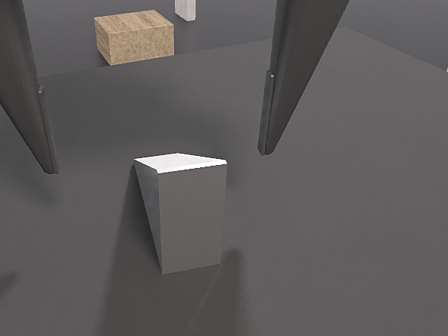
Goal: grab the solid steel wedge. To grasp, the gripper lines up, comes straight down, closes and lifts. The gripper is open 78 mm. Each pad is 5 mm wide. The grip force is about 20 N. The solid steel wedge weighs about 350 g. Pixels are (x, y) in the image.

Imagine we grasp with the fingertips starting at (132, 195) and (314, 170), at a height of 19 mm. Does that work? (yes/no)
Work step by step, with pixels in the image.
Way in: clear.
The fingers overlap it by 16 mm from their tips.
Width at the pads: 22 mm
Once gripped, the pads press on it head-on.
Weight: about 350 g
Center of mass: (176, 193), 1 mm horizontally from the middle of where it's gripped
The pads can hold that.
Answer: yes
